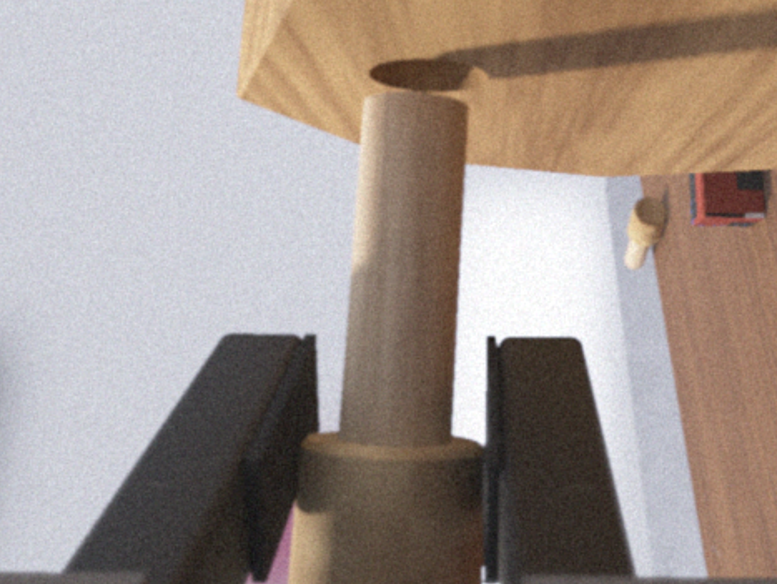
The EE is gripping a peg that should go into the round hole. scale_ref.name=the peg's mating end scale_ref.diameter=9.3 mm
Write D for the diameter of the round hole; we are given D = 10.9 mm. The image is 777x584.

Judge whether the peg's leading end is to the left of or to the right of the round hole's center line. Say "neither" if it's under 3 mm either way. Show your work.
Tip at [416, 105], round hole at [428, 76]
Gap along the axis ≈ 3.1 mm
Pushed straight in, it lands at [418, 72]
Its miss has a component of 10.2 px to the left
Scale that way ≈ 11.04 px/mm
Offset = 10.2 / 11.04 = 0.9 mm
Answer: neither
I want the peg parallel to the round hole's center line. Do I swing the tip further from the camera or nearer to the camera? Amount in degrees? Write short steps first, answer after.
If it were straight, the peg would be seen about 76° from end-on
It's seen about 76° from end-on
Its tail end leans 76 - 76 = 0°
Answer: 0°
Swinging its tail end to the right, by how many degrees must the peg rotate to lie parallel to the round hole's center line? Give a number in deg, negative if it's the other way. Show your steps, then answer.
Tip at [416, 105]
30 mm back along its center line: [393, 463]
If it were straight, that would be at [402, 463]
The difference has a component of 8.8 px to the left
At about 12.39 px/mm, that's 8.8 / 12.39 = 0.7 mm
Its tail end leans asin(0.7 / 30) = 1° that way, so its tip points to the right
Answer: 1
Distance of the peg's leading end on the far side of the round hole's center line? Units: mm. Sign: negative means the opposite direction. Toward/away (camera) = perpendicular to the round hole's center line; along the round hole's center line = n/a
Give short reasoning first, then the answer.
Tip at [416, 105], round hole at [428, 76]
Gap along the axis ≈ 3.1 mm
Pushed straight in, it lands at [418, 72]
Its miss has a component of 3.7 px nearer to the camera
Scale that way ≈ 3.12 px/mm
Offset = 3.7 / 3.12 = 1.2 mm
Answer: -1.2
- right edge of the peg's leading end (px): [468, 108]
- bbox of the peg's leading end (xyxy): [364, 91, 468, 118]
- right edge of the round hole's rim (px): [487, 79]
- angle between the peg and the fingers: 65°
